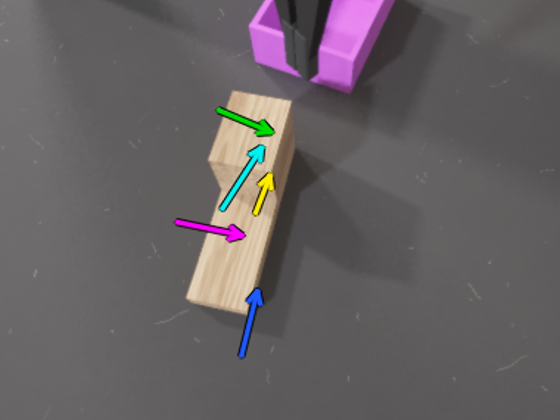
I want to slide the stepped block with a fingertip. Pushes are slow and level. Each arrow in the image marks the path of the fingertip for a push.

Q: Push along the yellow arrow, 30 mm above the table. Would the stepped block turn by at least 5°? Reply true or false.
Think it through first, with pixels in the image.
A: The push goes from (255, 213) to (270, 175).
In the image, it goes mostly up.
The center of mass is at (251, 179). Projected to the push's height, it's at (248, 172).
The push's line passes right of the center of mass.
Pushing up, right of the center of mass, turns it counterclockwise.
Answer: true
